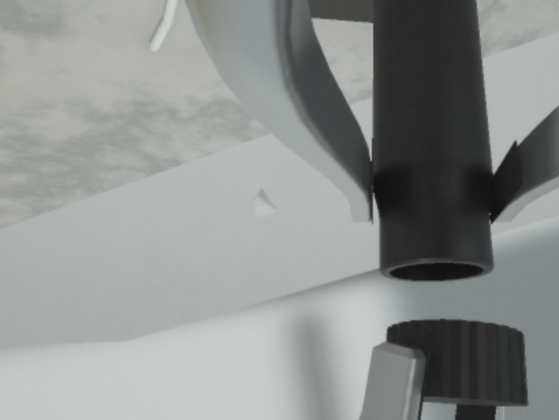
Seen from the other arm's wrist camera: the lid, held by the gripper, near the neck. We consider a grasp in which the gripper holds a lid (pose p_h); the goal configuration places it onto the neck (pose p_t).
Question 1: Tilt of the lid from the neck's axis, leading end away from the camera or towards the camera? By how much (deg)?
7° away
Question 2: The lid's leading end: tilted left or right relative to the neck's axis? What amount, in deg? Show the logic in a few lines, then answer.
Leading end at (454, 333)
10 mm back along its center line: (453, 366)
If it were straight, that would be at (455, 366)
The difference has a component of 2.2 px left
At about 3.2 px/mm, that's 2.2 / 3.2 = 0.7 mm
Its tail end leans asin(0.7 / 10) = 4° that way, so its leading end points right
Final answer: 4° right
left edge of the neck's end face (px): (382, 274)
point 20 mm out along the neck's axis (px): (439, 335)
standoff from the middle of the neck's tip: 19.2 mm
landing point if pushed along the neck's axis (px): (450, 274)
